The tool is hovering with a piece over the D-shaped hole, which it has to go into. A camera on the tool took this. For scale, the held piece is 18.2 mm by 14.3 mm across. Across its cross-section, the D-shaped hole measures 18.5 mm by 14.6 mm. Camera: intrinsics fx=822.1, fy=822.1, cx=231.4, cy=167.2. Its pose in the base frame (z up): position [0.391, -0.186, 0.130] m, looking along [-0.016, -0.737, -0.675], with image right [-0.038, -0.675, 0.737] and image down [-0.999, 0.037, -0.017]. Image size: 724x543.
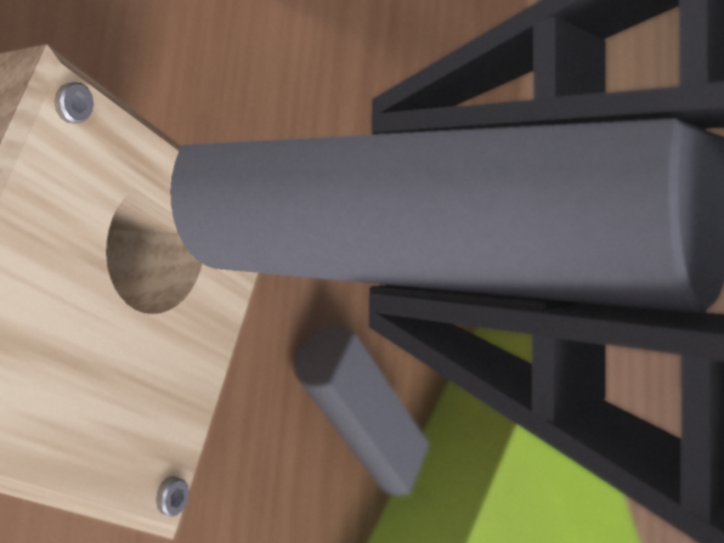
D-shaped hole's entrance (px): (158, 247)
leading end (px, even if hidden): (223, 192)
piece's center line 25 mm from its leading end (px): (408, 193)
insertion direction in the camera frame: [-0.74, 0.02, 0.68]
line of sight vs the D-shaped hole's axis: 43°
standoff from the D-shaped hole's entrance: 18 mm
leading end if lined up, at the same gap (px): (255, 254)
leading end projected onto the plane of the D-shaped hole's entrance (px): (125, 192)
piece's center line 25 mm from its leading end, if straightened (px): (408, 193)
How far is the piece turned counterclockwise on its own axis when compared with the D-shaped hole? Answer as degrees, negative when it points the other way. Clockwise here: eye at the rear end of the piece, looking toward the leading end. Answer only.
+25
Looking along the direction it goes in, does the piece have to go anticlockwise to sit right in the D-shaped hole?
No
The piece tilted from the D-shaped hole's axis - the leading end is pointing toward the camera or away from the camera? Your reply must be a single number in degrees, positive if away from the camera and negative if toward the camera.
0
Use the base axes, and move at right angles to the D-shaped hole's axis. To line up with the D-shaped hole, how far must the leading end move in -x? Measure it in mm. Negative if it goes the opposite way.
+8
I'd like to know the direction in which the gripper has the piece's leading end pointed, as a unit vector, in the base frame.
[0.00, 0.00, -1.00]
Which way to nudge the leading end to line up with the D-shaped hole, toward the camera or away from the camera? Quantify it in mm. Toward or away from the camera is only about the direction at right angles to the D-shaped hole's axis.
away, 6 mm
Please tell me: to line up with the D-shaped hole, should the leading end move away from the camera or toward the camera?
away
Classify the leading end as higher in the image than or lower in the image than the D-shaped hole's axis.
higher
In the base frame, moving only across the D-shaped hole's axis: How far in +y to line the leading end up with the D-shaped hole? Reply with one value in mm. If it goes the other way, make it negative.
-5
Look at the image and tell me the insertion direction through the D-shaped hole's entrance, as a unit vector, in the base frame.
[0.00, 0.00, -1.00]
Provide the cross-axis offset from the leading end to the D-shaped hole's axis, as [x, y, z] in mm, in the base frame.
[-8.0, -5.5, 0.0]
